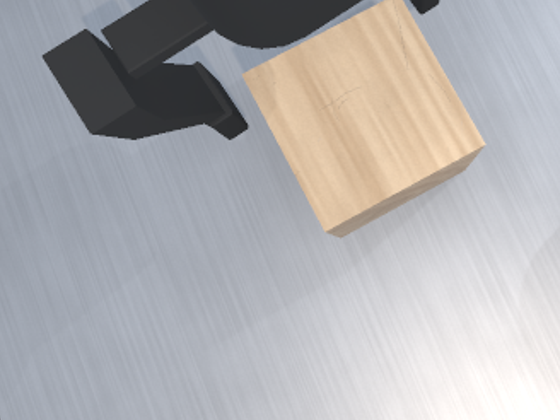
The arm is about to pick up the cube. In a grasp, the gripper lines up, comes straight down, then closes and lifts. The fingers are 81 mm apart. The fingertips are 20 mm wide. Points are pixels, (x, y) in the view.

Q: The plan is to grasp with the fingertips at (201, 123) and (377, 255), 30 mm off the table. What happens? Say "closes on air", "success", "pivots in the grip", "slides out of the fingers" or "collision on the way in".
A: slides out of the fingers
